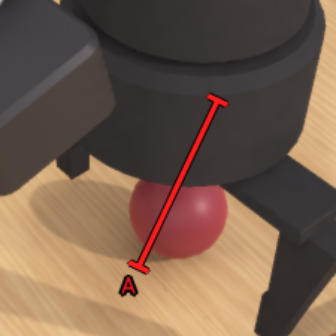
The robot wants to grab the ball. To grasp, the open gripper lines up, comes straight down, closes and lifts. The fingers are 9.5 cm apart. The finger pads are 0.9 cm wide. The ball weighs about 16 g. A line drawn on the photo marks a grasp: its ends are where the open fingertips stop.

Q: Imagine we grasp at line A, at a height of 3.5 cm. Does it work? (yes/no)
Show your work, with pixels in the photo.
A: Open fingertips: (138, 266) and (217, 100)
Way in: clear.
The fingers overlap it by 0.2 cm from their tips.
They meet a corner or a slope.
That's too steep for friction to hold.
Answer: no
